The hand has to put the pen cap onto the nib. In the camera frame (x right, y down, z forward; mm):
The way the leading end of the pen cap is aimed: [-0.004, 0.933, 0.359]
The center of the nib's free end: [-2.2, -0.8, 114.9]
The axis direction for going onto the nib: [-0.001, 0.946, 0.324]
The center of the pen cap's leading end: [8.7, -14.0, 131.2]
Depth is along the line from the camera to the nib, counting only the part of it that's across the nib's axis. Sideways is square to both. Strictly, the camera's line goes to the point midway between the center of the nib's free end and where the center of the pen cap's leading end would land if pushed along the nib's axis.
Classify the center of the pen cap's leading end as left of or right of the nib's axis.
Right
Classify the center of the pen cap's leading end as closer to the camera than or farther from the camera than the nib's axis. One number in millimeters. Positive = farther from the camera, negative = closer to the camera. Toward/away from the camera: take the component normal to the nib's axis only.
20.0
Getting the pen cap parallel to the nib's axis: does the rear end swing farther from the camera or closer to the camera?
Farther
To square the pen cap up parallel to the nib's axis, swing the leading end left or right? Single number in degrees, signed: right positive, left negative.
0
